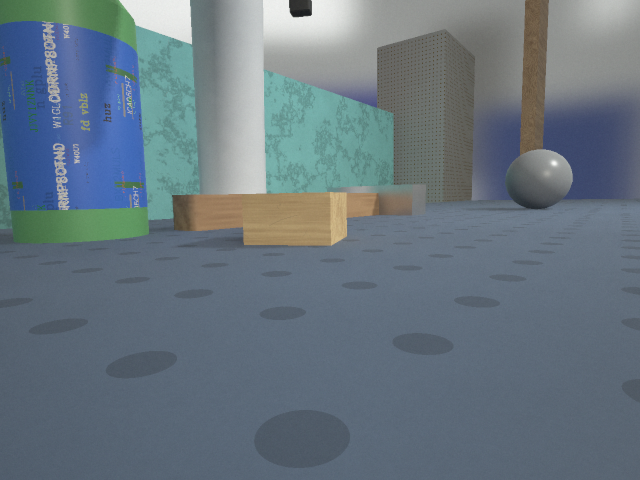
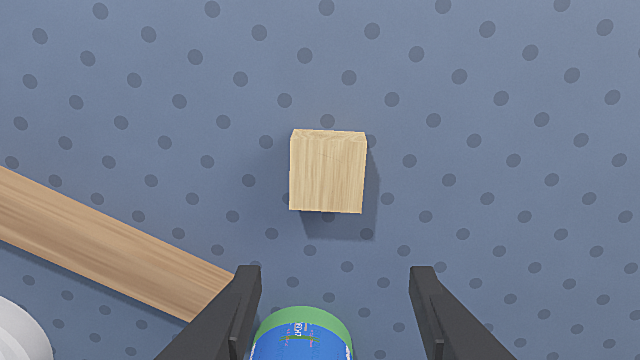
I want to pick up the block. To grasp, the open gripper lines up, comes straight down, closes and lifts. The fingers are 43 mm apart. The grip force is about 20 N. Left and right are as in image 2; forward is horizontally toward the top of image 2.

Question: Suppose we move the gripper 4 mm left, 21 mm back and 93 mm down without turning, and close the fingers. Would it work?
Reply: No
